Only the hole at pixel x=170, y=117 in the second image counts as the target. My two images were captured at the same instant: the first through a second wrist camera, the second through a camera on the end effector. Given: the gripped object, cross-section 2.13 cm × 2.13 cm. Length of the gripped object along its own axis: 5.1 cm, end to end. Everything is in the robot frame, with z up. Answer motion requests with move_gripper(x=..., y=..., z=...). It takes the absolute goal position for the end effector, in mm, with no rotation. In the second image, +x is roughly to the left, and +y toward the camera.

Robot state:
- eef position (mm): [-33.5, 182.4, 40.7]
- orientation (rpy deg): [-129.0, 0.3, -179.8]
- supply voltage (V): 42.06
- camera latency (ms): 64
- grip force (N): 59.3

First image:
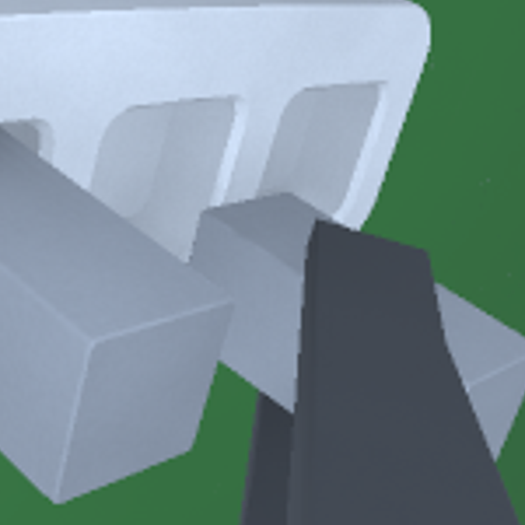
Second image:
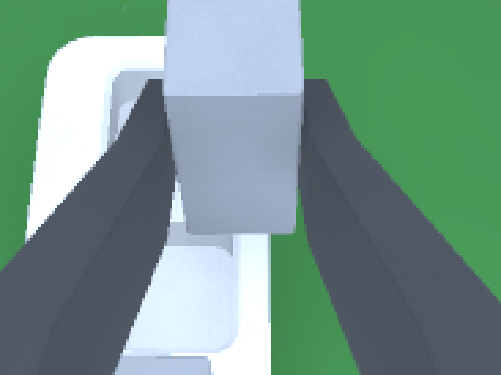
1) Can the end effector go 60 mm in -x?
move_gripper(x=-93.5, y=182.4, z=40.7)

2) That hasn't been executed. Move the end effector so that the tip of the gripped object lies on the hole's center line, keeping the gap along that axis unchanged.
move_gripper(x=-18.6, y=165.7, z=40.7)
